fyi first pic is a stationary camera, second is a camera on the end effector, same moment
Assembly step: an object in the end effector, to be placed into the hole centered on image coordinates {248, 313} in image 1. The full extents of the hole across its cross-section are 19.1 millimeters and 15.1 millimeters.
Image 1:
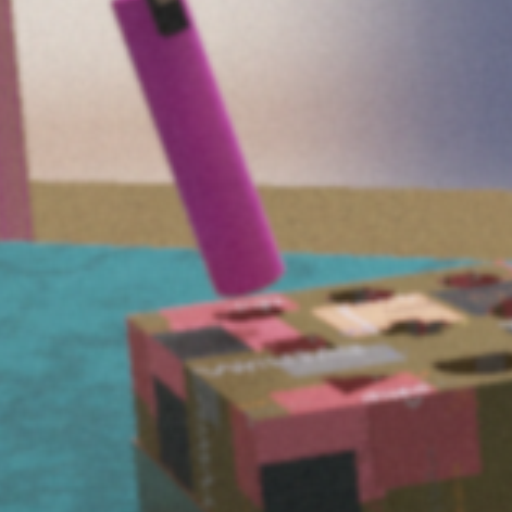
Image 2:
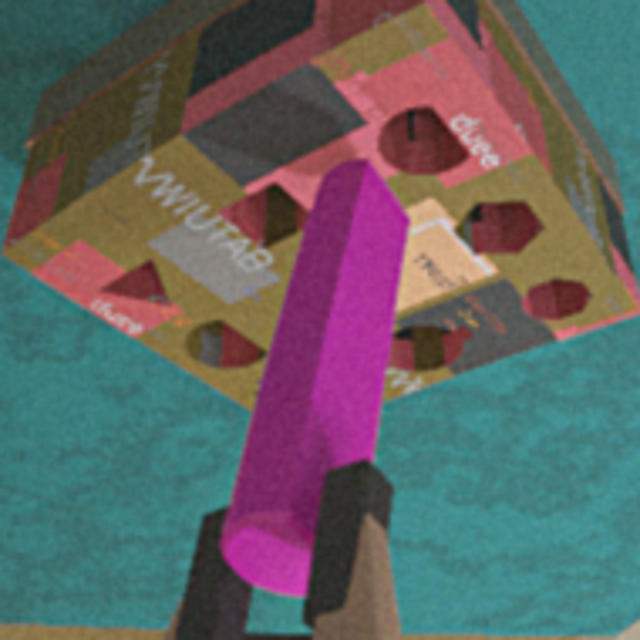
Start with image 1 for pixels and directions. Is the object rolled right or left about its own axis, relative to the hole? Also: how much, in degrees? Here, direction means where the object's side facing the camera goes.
0°
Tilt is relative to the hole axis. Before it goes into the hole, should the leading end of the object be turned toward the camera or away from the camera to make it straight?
toward
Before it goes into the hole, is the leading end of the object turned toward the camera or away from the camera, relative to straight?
away
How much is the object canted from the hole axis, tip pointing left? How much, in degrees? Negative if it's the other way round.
-14
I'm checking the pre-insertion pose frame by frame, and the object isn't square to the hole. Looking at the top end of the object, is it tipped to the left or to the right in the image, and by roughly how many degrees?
To the left, about 14°
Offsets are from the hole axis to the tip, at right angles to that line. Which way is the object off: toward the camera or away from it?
Toward the camera, 12.3 mm.
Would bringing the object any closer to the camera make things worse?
Yes
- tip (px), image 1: [250, 284]
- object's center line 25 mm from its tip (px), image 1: [218, 194]
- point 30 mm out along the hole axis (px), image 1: [238, 199]
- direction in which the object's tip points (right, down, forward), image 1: [0.34, 0.93, 0.12]
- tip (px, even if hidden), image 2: [366, 197]
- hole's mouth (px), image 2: [426, 141]
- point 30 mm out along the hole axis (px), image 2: [433, 261]
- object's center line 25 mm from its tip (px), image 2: [346, 280]
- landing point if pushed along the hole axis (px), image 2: [366, 159]
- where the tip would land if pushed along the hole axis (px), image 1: [254, 324]
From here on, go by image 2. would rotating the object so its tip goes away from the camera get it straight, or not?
no
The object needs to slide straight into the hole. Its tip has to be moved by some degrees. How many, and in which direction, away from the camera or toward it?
13 degrees, toward the camera.
